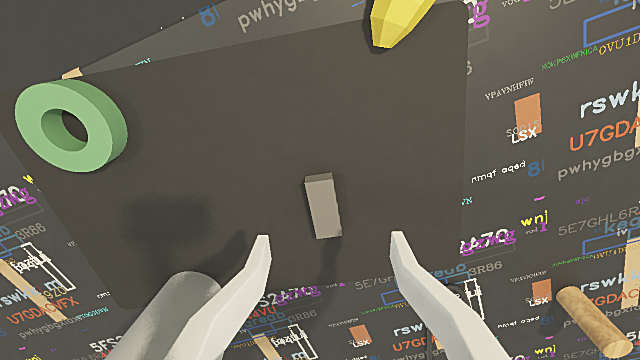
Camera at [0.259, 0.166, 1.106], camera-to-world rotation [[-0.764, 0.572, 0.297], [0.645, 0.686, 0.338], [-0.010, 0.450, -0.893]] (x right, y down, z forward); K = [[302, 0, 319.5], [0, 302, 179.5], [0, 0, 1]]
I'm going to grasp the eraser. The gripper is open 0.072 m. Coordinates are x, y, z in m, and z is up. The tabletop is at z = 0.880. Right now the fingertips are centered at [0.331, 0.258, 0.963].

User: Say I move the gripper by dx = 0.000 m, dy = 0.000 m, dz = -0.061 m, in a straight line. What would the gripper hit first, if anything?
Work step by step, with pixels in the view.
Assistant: Path of the gripper's tip: [329, 246] to [328, 195]
Height above the table: 0.083 m to 0.022 m
Nothing is in the way.
Answer: Nothing

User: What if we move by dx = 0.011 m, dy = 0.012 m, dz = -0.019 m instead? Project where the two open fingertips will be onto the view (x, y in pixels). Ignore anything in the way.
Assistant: [275, 249] and [381, 246]

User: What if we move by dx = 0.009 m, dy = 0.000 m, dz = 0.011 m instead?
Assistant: [254, 268] and [380, 266]

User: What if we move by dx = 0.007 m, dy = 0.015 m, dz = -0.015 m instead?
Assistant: [281, 251] and [390, 249]

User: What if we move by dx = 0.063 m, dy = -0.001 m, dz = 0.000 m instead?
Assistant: [200, 295] and [309, 293]

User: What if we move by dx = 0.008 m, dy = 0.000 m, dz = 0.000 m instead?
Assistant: [260, 254] and [380, 251]

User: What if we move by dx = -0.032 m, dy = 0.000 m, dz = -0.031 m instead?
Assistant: [311, 192] and [422, 189]

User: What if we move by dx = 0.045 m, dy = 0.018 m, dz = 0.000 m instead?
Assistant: [240, 297] and [349, 295]

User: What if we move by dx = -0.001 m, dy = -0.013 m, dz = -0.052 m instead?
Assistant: [269, 190] and [367, 187]
